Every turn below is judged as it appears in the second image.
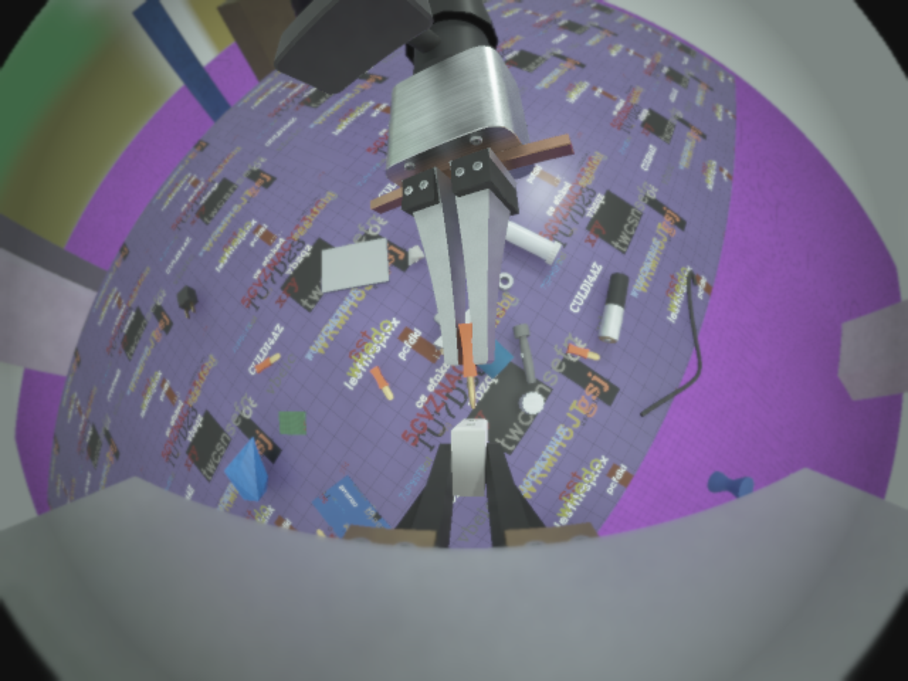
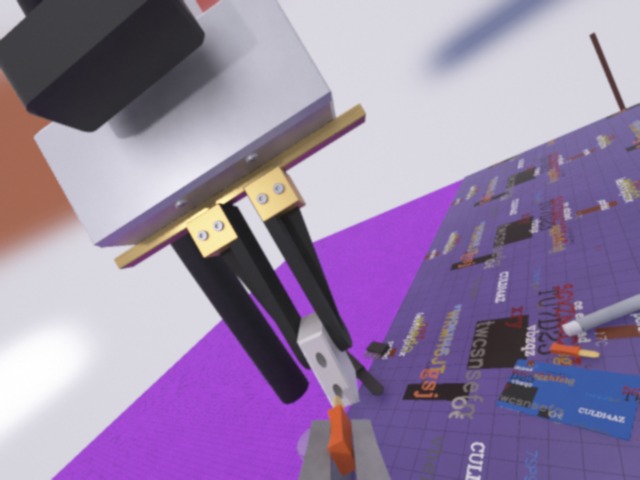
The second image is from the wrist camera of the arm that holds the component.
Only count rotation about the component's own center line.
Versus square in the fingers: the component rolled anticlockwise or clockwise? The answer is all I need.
Anticlockwise
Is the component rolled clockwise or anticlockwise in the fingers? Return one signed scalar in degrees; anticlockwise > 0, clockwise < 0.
25.8
